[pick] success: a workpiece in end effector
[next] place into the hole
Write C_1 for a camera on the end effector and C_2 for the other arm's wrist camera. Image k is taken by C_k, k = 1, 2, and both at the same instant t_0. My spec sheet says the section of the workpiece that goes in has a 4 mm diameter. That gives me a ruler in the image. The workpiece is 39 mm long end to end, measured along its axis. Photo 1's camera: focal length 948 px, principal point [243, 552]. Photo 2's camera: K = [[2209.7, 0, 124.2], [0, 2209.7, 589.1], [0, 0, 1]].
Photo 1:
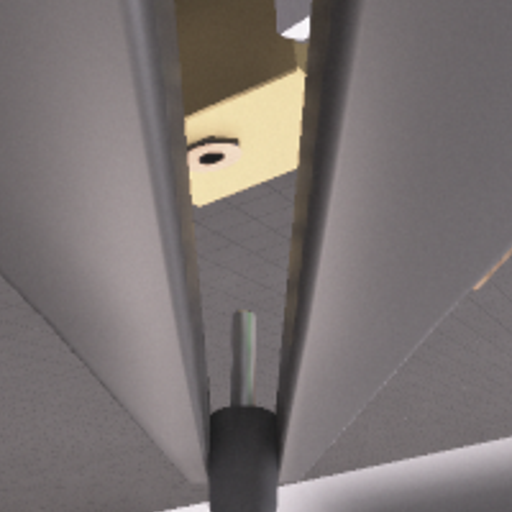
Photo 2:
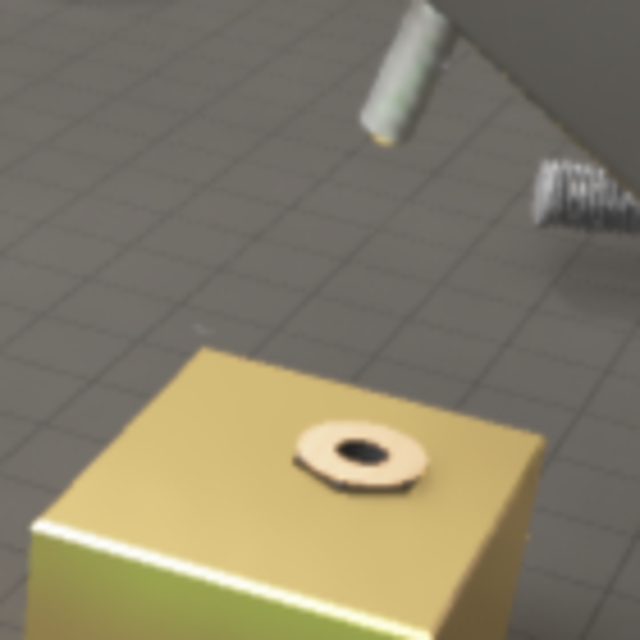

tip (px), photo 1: [243, 313]
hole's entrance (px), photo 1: [211, 158]
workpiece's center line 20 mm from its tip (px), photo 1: [243, 429]
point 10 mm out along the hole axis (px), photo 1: [221, 218]
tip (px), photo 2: [382, 136]
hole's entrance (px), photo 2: [362, 452]
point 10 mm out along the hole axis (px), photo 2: [381, 335]
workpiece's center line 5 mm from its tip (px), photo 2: [411, 73]
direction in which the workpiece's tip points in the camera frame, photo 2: [-0.34, 0.77, 0.54]
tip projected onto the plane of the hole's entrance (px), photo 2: [334, 443]
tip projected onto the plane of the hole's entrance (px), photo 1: [217, 163]

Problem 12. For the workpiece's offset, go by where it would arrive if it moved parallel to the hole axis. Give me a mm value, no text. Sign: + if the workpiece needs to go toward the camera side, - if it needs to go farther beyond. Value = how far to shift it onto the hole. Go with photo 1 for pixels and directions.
2.2

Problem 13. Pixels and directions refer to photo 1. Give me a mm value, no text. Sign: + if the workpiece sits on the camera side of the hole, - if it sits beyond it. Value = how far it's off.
-2.2

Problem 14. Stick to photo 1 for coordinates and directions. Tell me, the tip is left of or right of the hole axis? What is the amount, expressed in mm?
0.8 mm right

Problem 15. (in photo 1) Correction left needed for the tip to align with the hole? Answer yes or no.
yes

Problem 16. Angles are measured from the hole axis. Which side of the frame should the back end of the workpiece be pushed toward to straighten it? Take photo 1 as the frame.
Right

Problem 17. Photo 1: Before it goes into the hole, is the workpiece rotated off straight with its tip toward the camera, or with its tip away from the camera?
It's rotated with its tip away from the camera.

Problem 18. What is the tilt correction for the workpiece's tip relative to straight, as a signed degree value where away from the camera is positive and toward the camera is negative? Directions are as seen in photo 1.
-12°

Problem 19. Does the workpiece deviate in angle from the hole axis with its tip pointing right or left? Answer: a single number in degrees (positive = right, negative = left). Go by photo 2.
-15

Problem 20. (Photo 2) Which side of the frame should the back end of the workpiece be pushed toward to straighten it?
Left
